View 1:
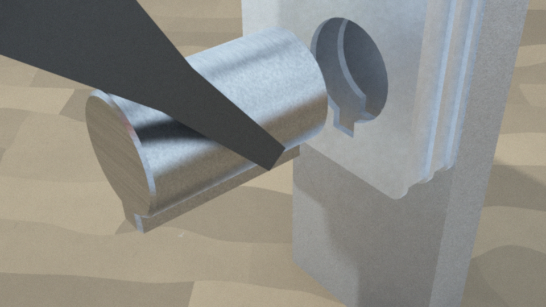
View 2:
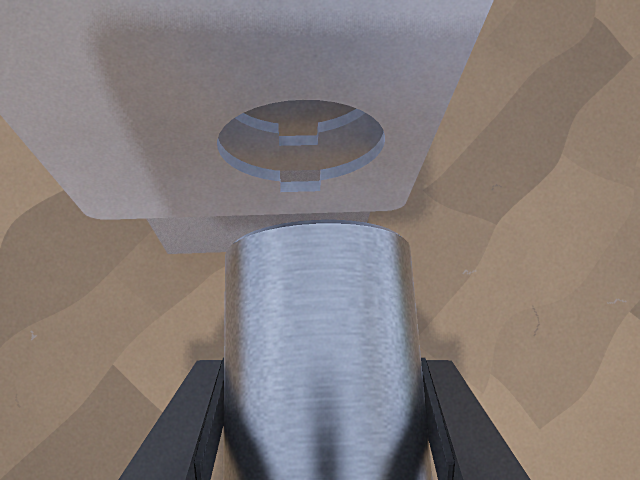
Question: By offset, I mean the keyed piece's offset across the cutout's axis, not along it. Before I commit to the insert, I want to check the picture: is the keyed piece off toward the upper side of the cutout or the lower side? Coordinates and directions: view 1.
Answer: It's off toward the upper side in the picture.
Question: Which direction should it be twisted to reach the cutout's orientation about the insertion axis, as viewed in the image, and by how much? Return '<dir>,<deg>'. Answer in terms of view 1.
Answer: clockwise,3
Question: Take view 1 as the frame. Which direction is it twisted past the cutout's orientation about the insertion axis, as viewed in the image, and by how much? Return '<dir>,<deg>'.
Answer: counterclockwise,3
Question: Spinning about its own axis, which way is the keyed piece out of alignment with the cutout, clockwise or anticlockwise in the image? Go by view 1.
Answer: It's out anticlockwise.
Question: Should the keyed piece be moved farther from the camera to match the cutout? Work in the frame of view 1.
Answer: Yes
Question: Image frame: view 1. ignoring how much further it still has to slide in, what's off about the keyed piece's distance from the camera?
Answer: it's too close
